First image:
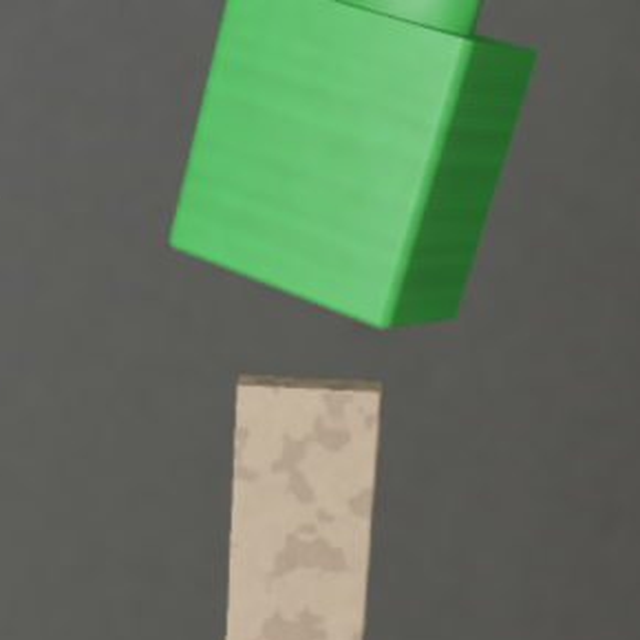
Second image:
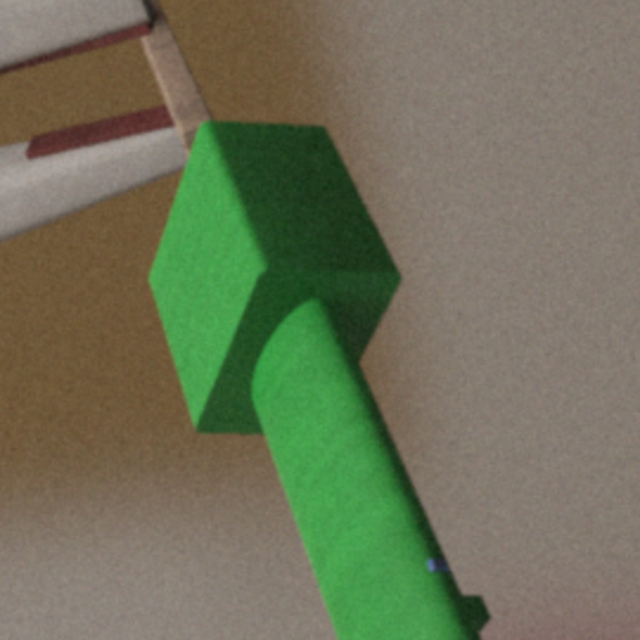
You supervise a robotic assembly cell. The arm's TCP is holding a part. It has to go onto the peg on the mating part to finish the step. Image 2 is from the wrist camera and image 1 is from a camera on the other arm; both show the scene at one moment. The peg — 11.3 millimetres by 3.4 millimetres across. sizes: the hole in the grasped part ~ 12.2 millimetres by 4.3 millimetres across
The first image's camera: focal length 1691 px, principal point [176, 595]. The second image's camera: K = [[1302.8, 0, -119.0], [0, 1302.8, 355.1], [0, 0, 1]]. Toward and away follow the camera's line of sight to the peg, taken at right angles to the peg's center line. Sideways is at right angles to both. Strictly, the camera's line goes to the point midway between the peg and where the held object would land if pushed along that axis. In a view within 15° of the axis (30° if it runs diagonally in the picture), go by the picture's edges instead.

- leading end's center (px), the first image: [311, 282]
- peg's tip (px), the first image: [309, 383]
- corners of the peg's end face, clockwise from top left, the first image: [239, 375], [381, 382], [382, 392], [237, 385]
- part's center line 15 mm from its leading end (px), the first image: [365, 88]
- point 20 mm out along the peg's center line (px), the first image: [325, 123]
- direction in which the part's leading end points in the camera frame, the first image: [-0.24, 0.89, 0.38]
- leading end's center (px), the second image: [233, 206]
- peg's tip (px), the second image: [214, 173]
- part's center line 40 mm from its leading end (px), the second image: [366, 542]
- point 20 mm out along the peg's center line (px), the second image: [258, 274]
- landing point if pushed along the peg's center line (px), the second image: [217, 169]
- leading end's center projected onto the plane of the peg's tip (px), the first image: [306, 382]
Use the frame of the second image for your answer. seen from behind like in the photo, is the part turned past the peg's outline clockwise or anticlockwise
clockwise
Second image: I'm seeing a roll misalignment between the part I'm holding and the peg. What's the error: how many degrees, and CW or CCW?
30.7° CW
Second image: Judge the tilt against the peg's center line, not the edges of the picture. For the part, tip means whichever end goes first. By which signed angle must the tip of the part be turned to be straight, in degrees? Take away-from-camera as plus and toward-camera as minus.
+12.0°
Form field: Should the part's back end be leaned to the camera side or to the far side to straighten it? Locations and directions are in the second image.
The back end should be leaned 12.0° to the camera side.
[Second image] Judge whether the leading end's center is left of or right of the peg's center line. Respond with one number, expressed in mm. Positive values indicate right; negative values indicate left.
0.4
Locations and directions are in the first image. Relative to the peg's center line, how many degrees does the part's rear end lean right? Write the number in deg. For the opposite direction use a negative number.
12.1
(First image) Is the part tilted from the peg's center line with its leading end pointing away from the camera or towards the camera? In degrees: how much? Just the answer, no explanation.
away, 0.7°
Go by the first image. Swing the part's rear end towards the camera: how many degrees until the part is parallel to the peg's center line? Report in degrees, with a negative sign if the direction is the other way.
-0.7
